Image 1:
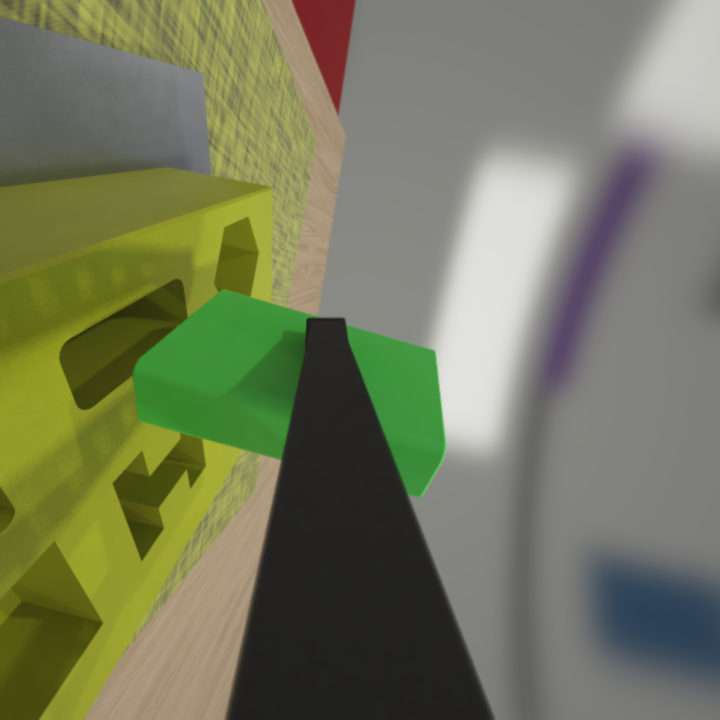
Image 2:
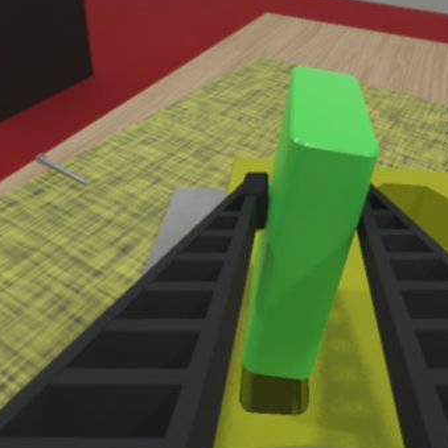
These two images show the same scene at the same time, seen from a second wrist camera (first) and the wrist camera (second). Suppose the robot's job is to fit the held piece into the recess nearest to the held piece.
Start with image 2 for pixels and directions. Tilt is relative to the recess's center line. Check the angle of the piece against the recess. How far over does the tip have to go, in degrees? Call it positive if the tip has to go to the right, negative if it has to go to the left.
+6°
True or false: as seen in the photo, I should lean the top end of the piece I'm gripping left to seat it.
True
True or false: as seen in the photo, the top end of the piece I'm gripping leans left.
False
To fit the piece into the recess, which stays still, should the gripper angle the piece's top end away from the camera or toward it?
Angle the top end 3 degrees toward the camera.
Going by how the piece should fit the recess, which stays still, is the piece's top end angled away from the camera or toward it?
The top end is angled 3 degrees away from the camera.
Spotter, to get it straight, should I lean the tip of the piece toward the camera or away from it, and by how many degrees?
Away from the camera, 3°
